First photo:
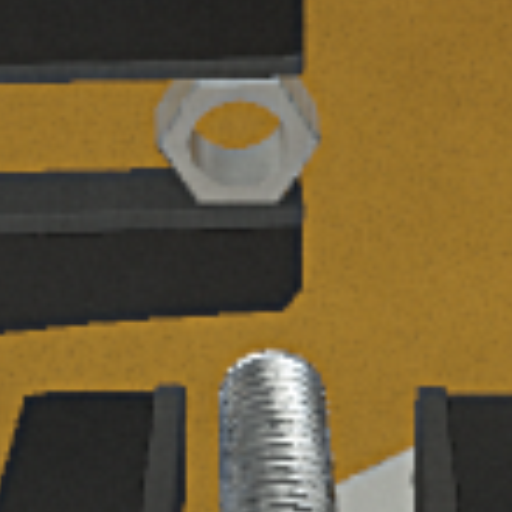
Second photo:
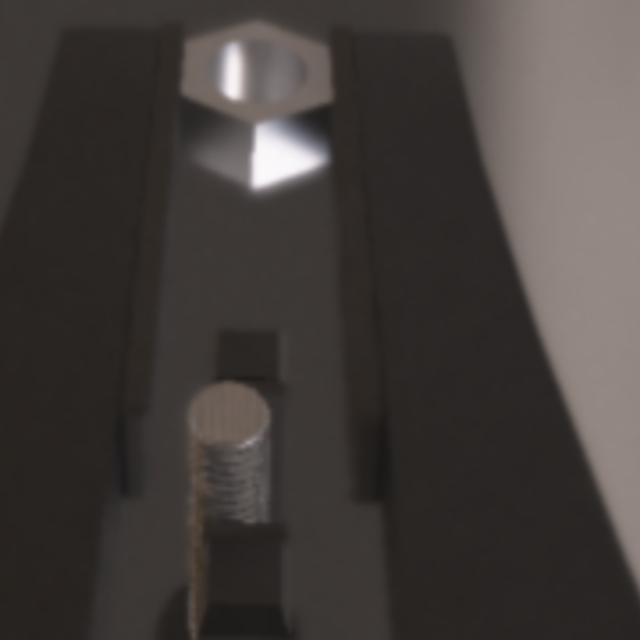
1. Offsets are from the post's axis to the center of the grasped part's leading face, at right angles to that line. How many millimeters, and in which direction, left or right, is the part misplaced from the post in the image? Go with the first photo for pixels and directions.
1.2 mm, left
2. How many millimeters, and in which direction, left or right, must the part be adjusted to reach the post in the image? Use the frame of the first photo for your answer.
1.2 mm, right
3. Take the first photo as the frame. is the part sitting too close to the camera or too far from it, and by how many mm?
too close to the camera, 1.6 mm
